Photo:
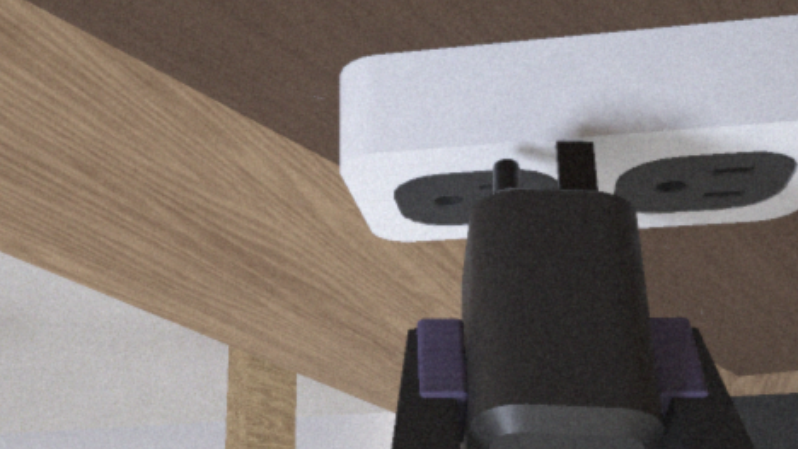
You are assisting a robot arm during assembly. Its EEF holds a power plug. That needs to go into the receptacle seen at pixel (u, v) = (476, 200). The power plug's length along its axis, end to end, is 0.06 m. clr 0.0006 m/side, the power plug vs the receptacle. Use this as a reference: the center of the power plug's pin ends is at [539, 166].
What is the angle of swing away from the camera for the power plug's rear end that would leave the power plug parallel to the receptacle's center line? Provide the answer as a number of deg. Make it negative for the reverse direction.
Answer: 20
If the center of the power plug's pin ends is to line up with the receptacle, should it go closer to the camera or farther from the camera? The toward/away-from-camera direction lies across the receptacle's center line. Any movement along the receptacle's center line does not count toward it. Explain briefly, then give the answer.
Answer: Leading end at [539, 166], receptacle at [476, 200]
Gap along the axis ≈ 5.3 mm
Pushed straight in, it lands at [537, 139]
Its miss has a component of 56.8 px closer to the camera
Scale that way ≈ 1.97 px/mm
Offset = 56.8 / 1.97 = 28.8 mm
So: farther
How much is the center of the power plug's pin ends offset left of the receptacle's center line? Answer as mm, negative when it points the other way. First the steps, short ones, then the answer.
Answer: Leading end at [539, 166], receptacle at [476, 200]
Gap along the axis ≈ 5.3 mm
Pushed straight in, it lands at [537, 139]
Its miss has a component of 62.9 px right
Scale that way ≈ 5.19 px/mm
Offset = 62.9 / 5.19 = 12.1 mm
So: -12.1
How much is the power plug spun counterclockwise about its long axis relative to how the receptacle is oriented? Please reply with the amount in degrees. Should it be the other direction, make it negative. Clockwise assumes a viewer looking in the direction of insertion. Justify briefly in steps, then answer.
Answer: Across its leading end, its midline runs from [493, 165] to [585, 168]
Matched to the receptacle, that would run from [492, 170] to [586, 163]
So it's rolled about 9° clockwise
So: -9
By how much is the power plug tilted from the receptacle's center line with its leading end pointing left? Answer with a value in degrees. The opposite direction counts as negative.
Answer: 0
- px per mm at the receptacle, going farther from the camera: 1.7
